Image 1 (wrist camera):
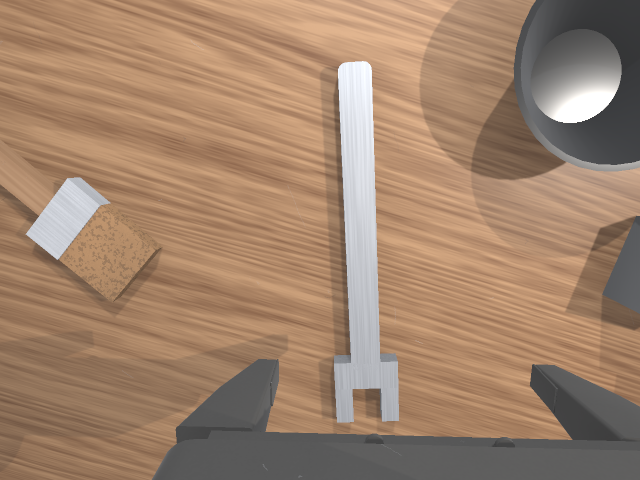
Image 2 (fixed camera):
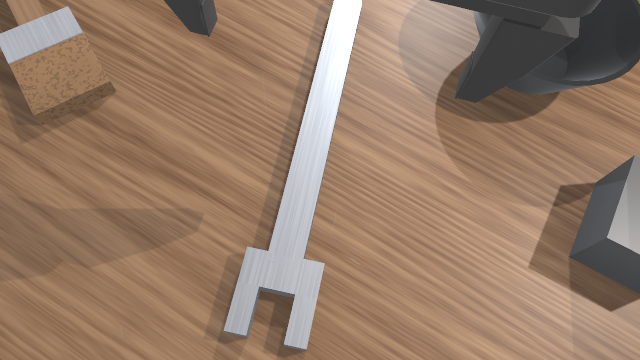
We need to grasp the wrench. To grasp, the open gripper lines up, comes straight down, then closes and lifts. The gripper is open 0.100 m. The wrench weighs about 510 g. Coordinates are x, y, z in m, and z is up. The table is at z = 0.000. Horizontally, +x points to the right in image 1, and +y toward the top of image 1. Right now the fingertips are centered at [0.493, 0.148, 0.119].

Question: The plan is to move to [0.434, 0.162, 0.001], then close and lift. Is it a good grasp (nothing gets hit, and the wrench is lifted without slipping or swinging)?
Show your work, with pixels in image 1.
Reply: Open fingertips: [215, 260] and [360, 262]
Their height above the table: 0.001 m
Way in: a finger hits the wrench at [361, 272].
Answer: No

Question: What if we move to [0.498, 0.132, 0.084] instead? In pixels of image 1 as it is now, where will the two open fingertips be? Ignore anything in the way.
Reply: [298, 362] and [501, 366]

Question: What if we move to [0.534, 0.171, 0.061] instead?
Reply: [368, 274] and [560, 276]

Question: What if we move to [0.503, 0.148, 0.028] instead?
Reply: [313, 293] and [475, 296]

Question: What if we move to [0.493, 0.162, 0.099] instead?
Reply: [284, 317] and [512, 321]

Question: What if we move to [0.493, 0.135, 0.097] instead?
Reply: [286, 371] and [504, 375]

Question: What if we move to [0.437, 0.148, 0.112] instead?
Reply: [149, 358] and [384, 362]

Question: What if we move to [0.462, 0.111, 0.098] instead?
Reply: [221, 416] and [432, 421]

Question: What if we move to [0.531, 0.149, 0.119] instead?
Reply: [372, 368] and [629, 373]
